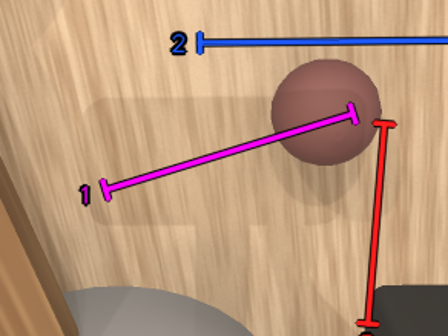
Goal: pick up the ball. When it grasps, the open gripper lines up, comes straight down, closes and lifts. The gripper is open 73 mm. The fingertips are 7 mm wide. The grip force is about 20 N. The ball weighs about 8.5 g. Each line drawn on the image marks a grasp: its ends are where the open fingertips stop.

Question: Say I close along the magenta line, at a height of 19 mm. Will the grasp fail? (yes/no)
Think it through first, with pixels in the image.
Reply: Open fingertips: [105, 189] and [353, 113]
Way in: a finger hits the ball at [364, 127].
Answer: yes
